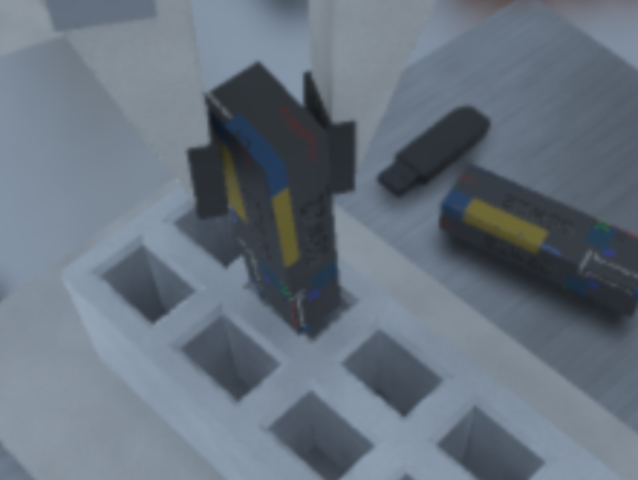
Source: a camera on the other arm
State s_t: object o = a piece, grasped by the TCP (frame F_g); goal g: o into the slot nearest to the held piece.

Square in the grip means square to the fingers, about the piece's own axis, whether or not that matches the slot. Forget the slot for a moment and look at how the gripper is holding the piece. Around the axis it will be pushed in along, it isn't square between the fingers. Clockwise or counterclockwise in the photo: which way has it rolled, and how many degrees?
counterclockwise, 23.1 degrees
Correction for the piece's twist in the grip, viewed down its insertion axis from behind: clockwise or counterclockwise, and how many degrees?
Clockwise 23.1°
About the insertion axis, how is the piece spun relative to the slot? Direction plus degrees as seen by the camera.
CW 7.4°
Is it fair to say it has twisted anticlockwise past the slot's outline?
No
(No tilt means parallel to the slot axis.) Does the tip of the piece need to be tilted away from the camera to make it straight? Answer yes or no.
no
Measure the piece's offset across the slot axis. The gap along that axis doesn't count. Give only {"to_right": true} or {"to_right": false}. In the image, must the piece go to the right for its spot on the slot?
{"to_right": true}
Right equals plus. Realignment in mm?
1.7 mm
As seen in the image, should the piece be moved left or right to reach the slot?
Right
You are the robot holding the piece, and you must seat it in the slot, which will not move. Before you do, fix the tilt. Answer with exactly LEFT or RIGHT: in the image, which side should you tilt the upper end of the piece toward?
RIGHT
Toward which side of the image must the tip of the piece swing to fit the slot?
Left
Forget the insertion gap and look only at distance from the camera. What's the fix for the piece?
Move it away from the camera.
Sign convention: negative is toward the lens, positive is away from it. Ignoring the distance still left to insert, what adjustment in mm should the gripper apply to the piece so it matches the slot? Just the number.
1.6
